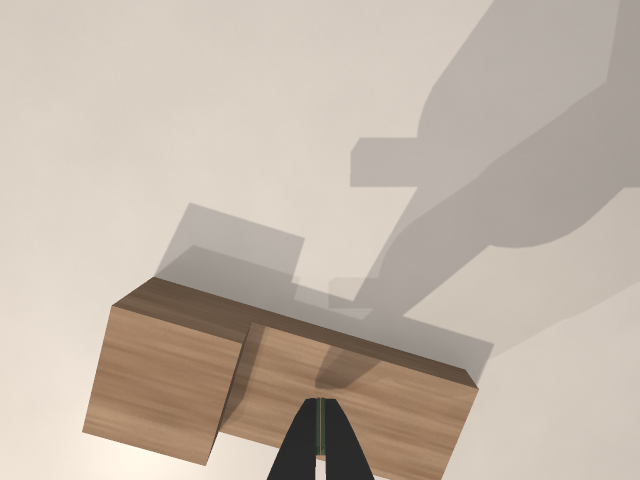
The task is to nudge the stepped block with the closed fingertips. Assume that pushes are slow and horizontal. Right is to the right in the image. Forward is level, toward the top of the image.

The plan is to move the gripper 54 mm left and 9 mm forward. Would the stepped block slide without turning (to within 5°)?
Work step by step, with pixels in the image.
The push goes from (320, 402) to (185, 382).
In the image, it goes mostly left.
The center of mass is at (262, 382). Projected to the push's height, it's at (259, 393).
The push's line passes through the center of mass.
Pushing left, through the center of mass, slides it with almost no turn.
Answer: Yes.
